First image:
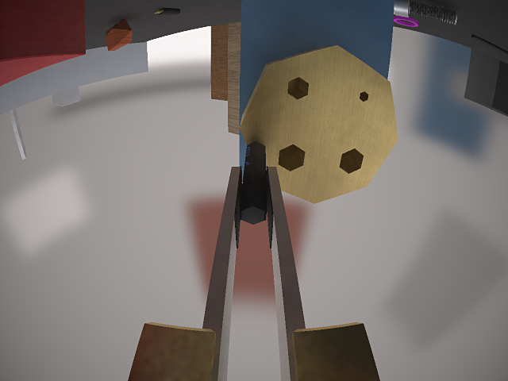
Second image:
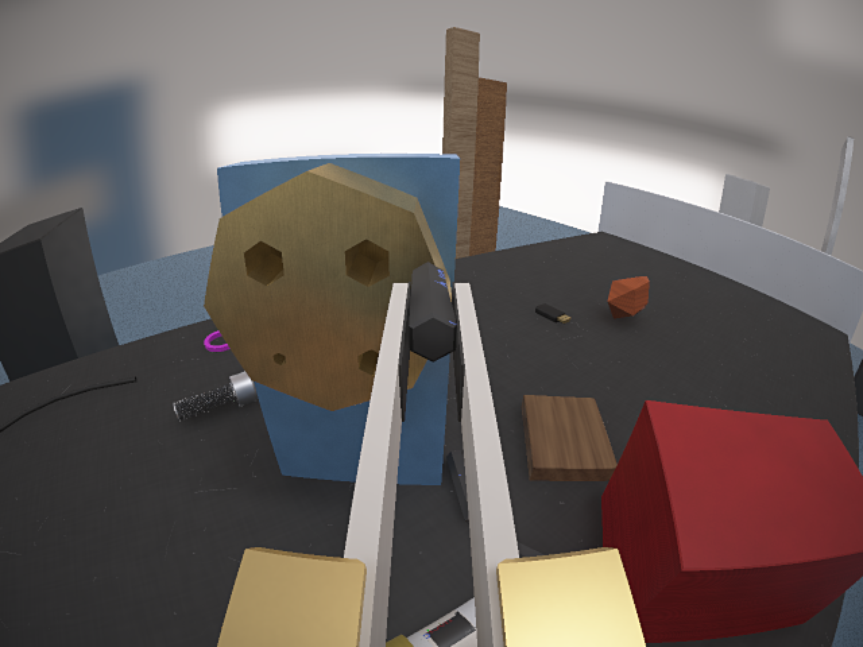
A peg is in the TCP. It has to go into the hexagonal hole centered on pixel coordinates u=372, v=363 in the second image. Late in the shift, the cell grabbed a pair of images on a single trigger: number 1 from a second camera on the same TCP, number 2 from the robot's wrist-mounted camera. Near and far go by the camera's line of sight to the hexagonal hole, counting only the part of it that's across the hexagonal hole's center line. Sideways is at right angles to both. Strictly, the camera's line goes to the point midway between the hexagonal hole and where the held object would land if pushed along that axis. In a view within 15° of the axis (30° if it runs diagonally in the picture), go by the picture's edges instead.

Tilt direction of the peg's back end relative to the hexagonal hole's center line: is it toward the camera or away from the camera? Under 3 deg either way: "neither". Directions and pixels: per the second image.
Toward
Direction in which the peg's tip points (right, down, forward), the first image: [0.03, -0.63, 0.78]
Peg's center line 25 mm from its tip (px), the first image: [254, 175]
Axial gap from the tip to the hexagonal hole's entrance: 1 mm
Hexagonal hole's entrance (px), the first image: [298, 88]
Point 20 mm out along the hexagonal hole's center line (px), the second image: [364, 395]
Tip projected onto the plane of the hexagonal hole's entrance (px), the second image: [427, 277]
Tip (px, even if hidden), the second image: [427, 278]
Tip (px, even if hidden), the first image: [256, 149]
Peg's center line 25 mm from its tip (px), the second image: [429, 301]
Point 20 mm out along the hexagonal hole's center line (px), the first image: [306, 93]
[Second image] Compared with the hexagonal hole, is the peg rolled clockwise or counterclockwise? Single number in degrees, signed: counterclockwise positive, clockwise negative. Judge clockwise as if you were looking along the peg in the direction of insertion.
2
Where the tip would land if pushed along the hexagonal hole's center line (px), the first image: [256, 149]
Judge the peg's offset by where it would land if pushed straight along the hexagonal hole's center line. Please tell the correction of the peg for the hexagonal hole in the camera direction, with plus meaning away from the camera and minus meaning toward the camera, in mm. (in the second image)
+38 mm
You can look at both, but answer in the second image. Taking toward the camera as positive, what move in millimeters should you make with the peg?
-38 mm
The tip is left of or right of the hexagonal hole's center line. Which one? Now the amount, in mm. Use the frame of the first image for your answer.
Left, 32 mm
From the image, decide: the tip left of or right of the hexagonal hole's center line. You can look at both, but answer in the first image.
Left
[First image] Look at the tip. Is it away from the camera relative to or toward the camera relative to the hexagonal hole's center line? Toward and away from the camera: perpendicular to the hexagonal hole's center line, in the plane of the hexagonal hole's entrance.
Away
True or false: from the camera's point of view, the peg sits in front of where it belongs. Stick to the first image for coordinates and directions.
False
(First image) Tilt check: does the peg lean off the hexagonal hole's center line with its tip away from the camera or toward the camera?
Toward
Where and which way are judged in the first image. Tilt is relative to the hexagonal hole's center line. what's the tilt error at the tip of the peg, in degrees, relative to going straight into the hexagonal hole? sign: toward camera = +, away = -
+6°
